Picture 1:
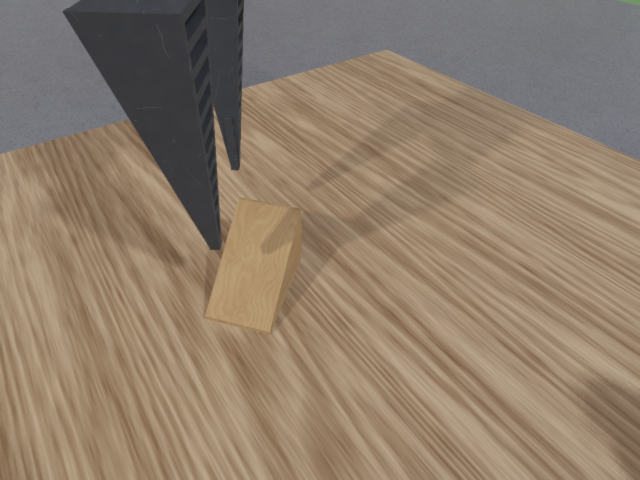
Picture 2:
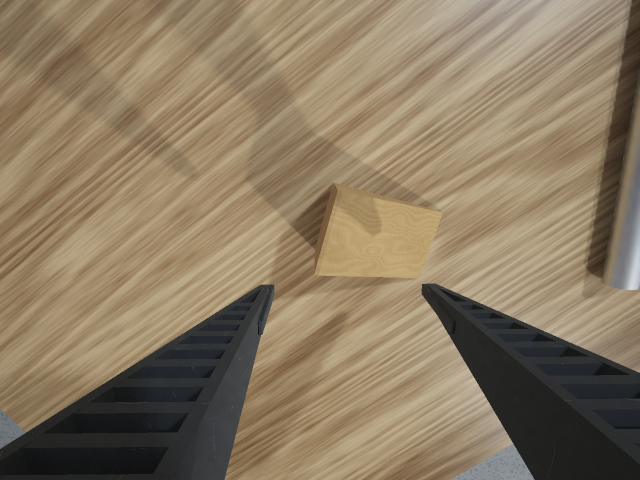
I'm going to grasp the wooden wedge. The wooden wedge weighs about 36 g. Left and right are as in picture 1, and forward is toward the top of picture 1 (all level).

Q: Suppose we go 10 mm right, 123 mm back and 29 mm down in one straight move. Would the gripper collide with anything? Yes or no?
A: No
